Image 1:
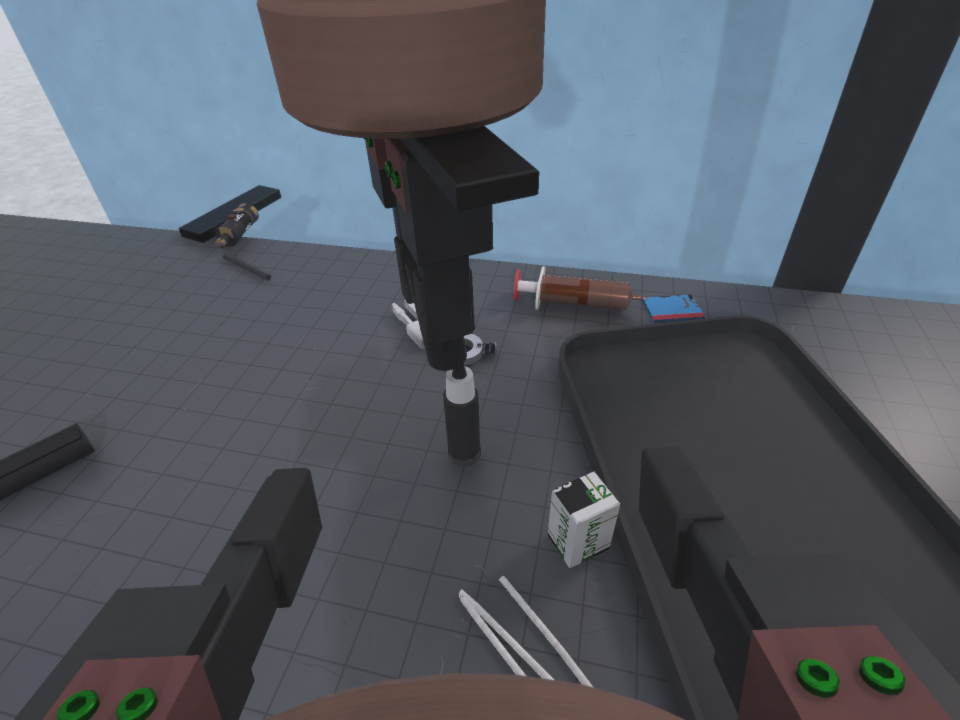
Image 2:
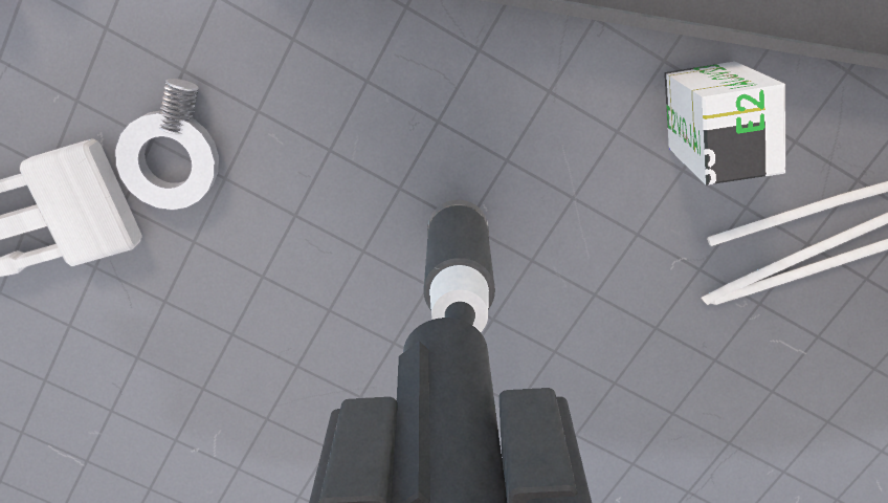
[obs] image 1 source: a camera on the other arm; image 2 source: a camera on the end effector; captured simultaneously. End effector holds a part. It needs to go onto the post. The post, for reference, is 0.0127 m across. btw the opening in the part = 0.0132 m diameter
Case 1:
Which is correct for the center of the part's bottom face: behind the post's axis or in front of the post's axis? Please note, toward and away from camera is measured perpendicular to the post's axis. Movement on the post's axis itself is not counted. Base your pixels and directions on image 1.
behind
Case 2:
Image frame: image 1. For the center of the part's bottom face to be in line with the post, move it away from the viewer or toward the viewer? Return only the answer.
toward
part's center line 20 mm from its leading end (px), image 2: [448, 418]
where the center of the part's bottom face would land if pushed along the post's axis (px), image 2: [445, 350]
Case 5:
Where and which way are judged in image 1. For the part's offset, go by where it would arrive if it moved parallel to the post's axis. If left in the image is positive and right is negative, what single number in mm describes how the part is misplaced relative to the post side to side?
+4 mm
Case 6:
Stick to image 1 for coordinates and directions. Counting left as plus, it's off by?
4 mm
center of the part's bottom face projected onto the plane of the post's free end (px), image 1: [447, 358]
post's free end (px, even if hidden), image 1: [458, 361]
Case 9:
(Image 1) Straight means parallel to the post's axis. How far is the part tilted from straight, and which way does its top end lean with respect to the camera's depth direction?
2.9 degrees, top end toward the camera
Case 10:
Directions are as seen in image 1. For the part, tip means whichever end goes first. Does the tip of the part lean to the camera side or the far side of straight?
It leans to the far side, by 2.9°.
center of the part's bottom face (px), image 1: [447, 357]
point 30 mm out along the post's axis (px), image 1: [454, 301]
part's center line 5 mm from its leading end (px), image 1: [445, 348]
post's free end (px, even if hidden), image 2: [460, 332]
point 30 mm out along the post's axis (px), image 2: [462, 419]
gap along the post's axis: 1 mm
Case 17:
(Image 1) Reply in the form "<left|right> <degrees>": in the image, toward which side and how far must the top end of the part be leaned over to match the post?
right 4.9
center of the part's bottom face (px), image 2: [445, 353]
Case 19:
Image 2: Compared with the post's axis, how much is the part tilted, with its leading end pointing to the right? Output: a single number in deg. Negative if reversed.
-1.8
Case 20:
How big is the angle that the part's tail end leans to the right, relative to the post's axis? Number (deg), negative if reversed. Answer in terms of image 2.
1.8
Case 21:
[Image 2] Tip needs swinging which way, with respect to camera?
Away from the camera.
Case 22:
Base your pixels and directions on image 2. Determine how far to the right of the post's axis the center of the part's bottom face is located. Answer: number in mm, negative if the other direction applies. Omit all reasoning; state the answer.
-3
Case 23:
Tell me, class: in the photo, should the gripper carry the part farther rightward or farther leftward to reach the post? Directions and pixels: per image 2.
It should carry it farther rightward.
